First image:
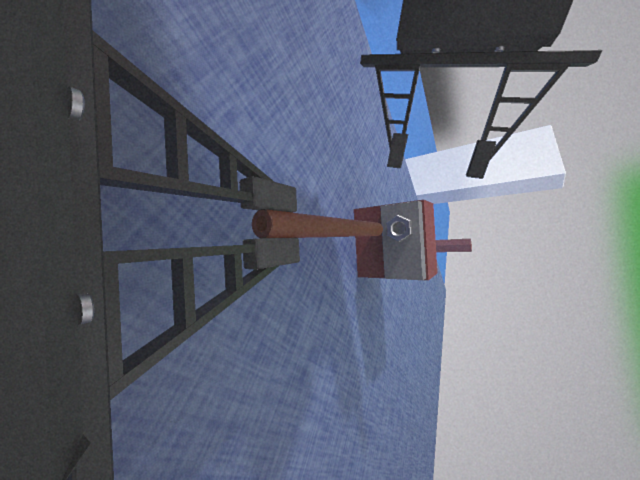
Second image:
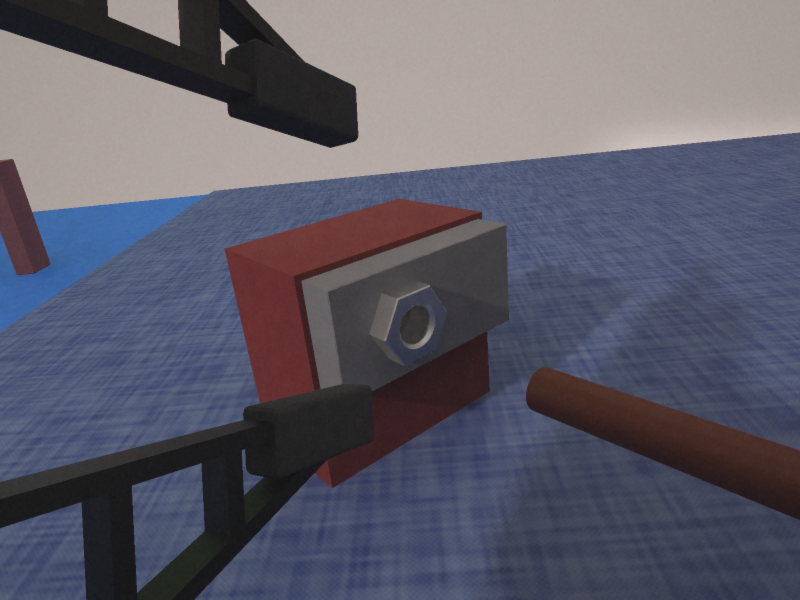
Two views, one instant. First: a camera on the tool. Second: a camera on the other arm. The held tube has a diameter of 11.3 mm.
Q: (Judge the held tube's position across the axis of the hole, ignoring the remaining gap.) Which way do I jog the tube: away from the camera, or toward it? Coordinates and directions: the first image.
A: toward
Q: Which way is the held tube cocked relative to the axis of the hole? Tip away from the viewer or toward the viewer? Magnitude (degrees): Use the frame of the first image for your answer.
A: 3 degrees away
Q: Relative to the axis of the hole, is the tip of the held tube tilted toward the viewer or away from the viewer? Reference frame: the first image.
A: away
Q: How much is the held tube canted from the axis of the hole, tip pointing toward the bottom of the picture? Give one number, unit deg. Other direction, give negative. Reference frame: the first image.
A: +1
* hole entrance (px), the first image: [398, 228]
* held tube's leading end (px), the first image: [376, 229]
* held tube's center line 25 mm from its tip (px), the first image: [364, 228]
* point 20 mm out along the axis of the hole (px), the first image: [391, 228]
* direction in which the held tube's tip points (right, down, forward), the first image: [0.55, -0.02, 0.84]
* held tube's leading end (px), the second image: [540, 389]
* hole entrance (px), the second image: [417, 326]
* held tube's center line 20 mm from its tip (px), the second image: [615, 416]
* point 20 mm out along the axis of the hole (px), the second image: [466, 345]
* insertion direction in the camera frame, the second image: [-0.65, -0.23, 0.73]
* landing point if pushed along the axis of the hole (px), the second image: [420, 338]
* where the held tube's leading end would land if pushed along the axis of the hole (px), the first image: [393, 229]
